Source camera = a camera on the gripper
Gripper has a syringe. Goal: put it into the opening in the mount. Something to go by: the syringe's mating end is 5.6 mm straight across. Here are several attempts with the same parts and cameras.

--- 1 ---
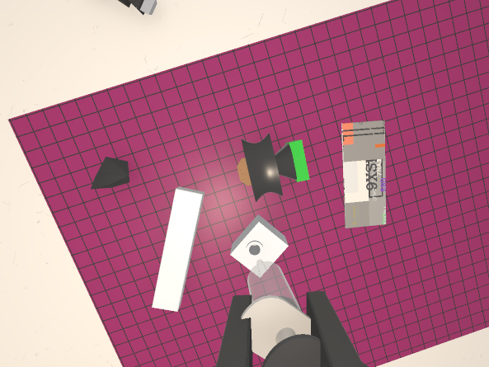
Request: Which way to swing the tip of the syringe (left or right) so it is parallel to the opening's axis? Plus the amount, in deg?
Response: Right, 8.4°
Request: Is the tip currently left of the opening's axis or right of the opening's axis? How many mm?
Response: Right, 3.4 mm
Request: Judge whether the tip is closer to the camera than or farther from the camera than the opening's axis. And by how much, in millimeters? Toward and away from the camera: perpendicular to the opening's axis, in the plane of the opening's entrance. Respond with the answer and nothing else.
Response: Closer, 1.5 mm
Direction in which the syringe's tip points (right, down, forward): [-0.21, -0.10, 0.97]

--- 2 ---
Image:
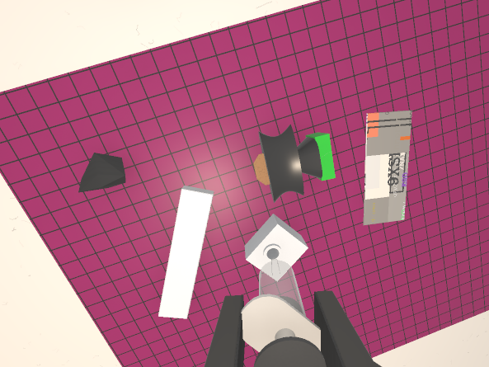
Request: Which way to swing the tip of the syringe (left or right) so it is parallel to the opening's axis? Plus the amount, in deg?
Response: Left, 4.2°
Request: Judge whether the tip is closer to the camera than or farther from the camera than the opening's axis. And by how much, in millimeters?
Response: Farther, 1.6 mm
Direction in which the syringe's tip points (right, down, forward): [-0.03, -0.11, 0.99]

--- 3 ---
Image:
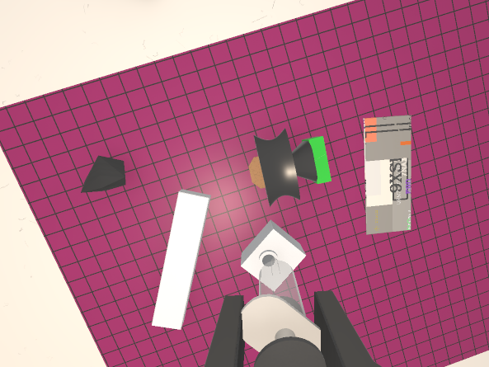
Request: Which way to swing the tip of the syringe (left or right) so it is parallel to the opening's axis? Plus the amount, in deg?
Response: Left, 2.3°
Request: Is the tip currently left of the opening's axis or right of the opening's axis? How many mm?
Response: Right, 4.1 mm
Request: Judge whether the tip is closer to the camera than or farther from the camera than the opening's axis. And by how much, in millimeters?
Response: Farther, 0.8 mm
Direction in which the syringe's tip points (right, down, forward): [-0.03, -0.11, 0.99]

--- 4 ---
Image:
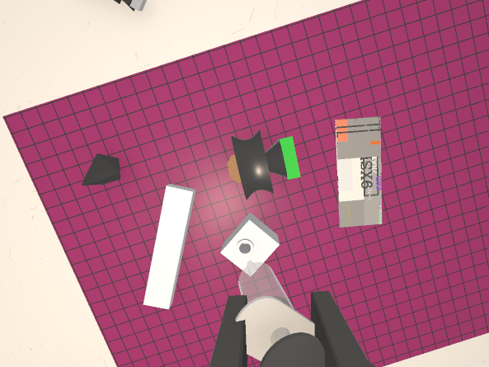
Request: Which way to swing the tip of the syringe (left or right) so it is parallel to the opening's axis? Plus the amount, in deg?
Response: Right, 14.1°
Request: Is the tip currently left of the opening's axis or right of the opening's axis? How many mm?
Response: Right, 4.7 mm
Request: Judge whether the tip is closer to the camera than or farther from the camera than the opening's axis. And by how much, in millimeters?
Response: Farther, 1.0 mm
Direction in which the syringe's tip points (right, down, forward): [-0.28, -0.09, 0.96]

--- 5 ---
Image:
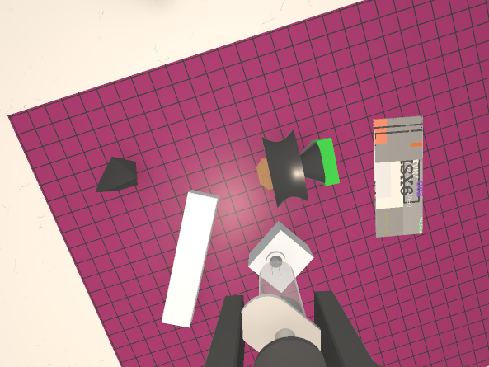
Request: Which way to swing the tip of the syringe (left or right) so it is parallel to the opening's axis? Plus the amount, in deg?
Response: Left, 0.1°
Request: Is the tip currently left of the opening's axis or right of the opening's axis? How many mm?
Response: Left, 1.0 mm
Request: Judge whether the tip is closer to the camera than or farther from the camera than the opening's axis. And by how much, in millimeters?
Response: Closer, 1.1 mm
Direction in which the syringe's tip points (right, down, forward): [-0.03, -0.11, 0.99]

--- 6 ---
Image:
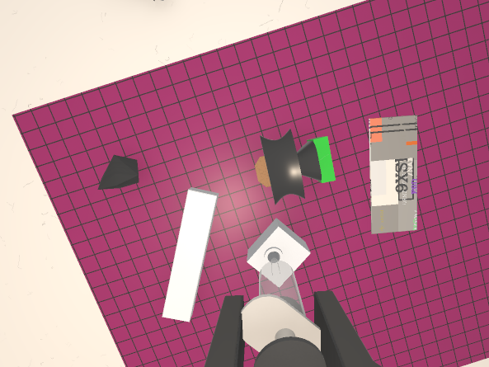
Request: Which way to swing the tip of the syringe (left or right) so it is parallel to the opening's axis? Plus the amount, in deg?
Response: 0.0°
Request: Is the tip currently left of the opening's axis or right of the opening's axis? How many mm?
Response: 0.0 mm
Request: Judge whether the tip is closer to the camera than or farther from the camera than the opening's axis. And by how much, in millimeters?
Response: 0.0 mm
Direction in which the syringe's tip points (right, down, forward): [-0.03, -0.11, 0.99]
